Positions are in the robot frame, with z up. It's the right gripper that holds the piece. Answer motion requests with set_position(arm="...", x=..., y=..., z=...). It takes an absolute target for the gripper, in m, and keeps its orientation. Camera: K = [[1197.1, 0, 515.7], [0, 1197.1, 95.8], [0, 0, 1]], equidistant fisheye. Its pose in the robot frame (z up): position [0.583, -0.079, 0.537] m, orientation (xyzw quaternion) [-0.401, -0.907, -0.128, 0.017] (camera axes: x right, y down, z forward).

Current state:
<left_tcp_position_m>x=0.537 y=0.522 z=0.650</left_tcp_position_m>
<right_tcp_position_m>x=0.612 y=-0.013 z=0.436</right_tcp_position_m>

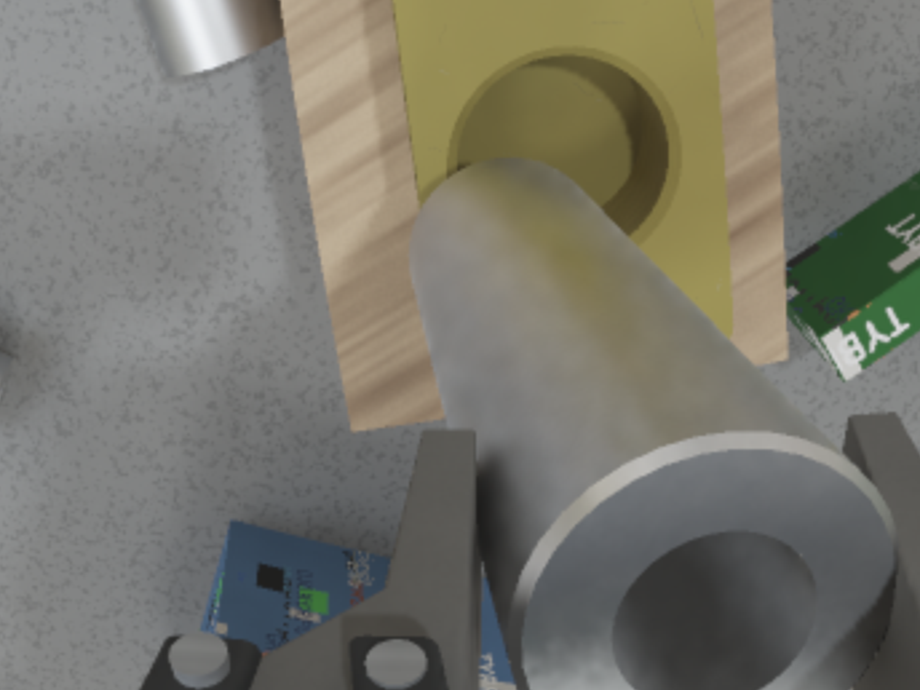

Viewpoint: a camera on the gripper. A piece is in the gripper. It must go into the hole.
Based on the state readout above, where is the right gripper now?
x=0.612 y=-0.013 z=0.436
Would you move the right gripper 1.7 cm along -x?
set_position(arm="right", x=0.595, y=-0.013, z=0.436)
